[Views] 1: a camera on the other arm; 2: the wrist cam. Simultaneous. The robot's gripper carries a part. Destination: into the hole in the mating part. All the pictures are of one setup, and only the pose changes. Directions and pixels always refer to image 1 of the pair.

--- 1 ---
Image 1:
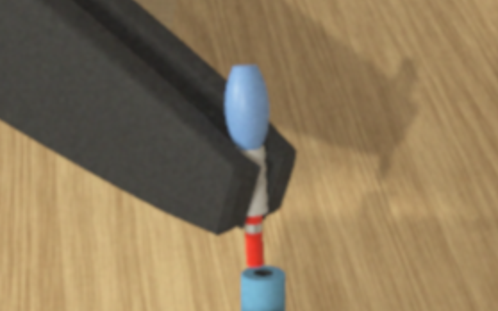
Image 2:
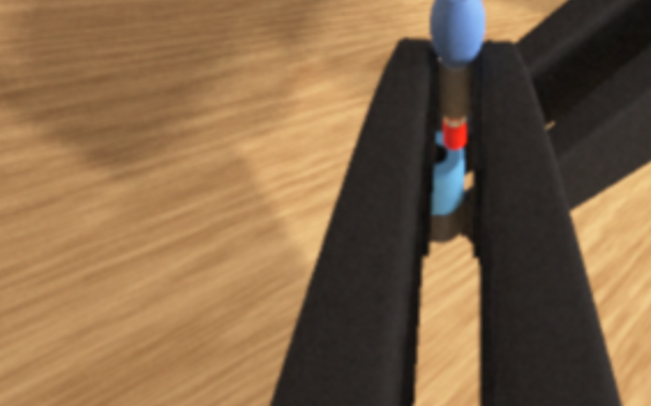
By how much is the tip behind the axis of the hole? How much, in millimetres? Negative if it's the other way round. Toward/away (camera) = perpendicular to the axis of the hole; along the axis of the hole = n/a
-3

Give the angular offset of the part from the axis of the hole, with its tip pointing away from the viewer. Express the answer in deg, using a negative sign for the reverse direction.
+0.7

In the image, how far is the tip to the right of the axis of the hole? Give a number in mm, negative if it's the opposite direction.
-2

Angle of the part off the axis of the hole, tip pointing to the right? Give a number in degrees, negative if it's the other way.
+2.6

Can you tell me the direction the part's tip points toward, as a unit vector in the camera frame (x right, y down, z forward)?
[0.05, 0.96, 0.27]

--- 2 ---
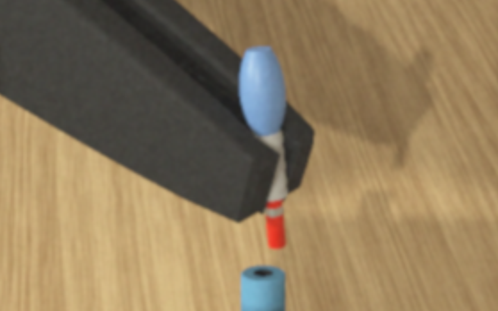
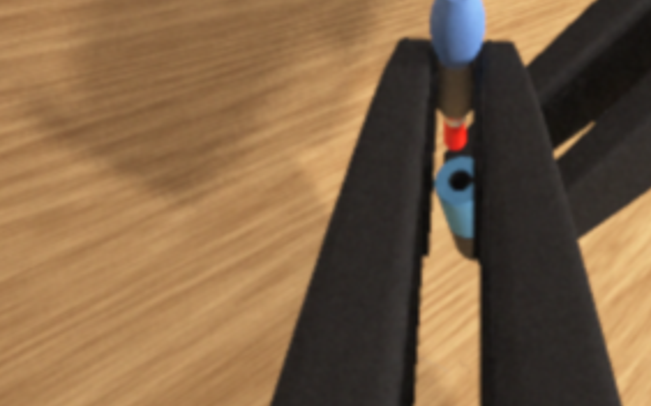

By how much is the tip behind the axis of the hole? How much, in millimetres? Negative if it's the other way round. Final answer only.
-2

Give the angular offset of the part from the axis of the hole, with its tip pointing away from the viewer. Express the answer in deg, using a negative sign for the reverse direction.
+8.7

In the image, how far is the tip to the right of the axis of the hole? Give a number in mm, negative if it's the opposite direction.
+3

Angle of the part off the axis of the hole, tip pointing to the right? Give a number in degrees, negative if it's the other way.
+5.2

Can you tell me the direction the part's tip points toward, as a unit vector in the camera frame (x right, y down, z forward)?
[0.09, 0.91, 0.40]

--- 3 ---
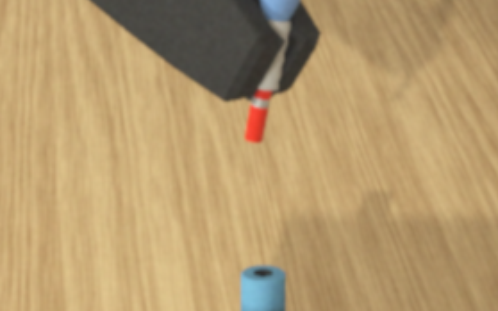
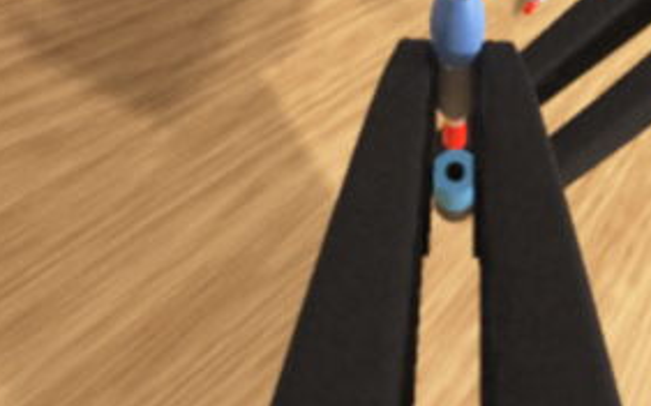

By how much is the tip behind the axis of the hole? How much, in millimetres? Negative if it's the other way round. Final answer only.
+2

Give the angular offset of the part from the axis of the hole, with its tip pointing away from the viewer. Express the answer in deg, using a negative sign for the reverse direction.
+9.2

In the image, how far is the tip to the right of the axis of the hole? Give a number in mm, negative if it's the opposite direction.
-2

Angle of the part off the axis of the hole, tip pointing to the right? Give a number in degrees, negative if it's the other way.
-10.1

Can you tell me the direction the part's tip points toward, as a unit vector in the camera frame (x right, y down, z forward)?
[-0.18, 0.90, 0.40]

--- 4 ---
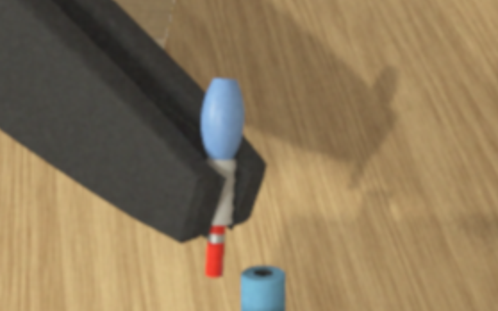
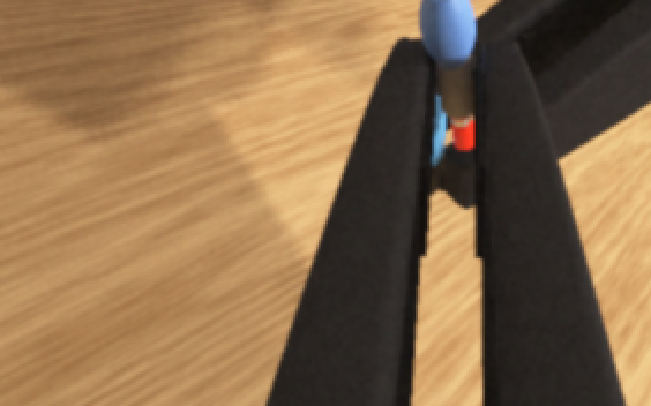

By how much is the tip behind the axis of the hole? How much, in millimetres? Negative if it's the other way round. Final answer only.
-2

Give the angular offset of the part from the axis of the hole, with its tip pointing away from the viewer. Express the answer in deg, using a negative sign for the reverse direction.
-4.3

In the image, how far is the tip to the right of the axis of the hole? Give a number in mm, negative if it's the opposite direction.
-11

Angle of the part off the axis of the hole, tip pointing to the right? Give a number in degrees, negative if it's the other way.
-4.1

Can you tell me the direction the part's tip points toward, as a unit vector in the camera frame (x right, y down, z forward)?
[-0.07, 0.98, 0.18]

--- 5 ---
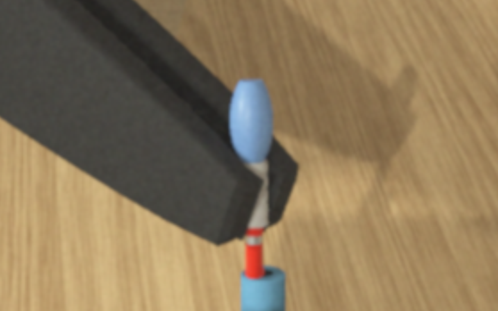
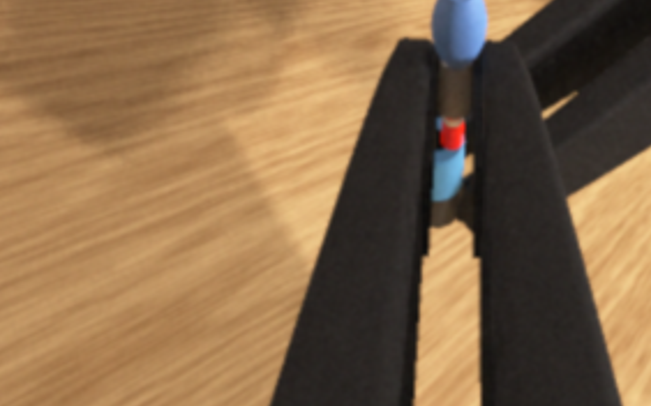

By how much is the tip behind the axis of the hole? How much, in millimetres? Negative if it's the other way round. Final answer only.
-2

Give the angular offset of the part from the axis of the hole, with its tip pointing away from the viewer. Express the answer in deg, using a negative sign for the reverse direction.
+0.8

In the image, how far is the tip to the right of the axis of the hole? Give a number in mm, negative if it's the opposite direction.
-2

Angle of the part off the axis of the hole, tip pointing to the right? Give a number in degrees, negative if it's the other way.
+0.8

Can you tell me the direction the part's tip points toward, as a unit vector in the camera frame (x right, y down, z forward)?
[0.01, 0.96, 0.27]

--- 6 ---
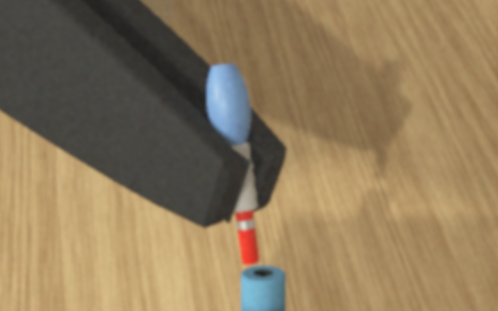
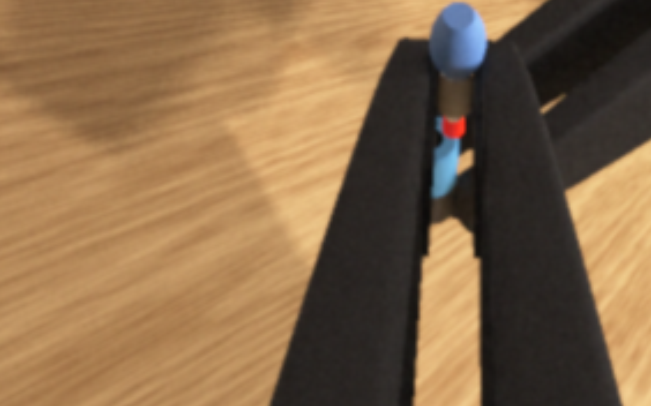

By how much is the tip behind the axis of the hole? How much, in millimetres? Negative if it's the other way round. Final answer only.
-3

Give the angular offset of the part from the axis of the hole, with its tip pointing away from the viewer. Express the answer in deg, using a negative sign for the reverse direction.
-5.8

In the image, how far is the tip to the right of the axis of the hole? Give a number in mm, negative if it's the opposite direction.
-3

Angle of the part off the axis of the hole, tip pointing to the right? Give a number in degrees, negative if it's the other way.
+7.6

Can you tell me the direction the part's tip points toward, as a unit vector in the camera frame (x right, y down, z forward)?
[0.13, 0.98, 0.16]
